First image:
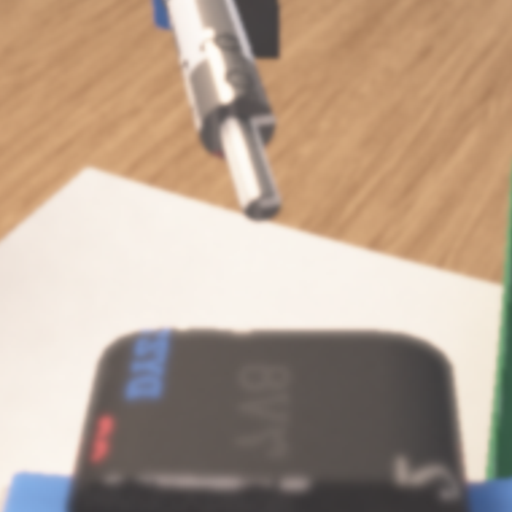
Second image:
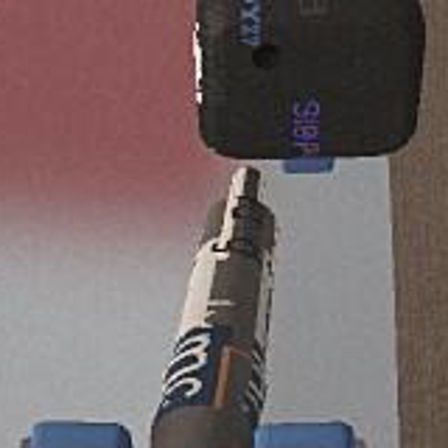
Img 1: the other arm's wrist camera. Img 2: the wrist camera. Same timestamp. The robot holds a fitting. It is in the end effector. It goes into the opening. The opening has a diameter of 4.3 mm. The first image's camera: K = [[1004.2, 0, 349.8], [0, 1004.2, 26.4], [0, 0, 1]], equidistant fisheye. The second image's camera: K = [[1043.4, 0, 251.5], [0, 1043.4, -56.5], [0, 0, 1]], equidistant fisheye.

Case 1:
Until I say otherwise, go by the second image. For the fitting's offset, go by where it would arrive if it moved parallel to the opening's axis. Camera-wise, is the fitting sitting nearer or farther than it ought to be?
farther
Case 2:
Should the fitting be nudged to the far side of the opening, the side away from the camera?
No
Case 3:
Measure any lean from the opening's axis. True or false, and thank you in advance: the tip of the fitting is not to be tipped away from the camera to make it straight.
True
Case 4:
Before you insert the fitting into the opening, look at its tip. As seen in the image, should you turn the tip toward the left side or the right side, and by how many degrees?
The left side, 4 degrees
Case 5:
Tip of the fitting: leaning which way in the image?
Right
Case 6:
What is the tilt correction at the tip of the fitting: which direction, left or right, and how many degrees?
Left, 4°
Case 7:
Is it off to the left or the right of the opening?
left
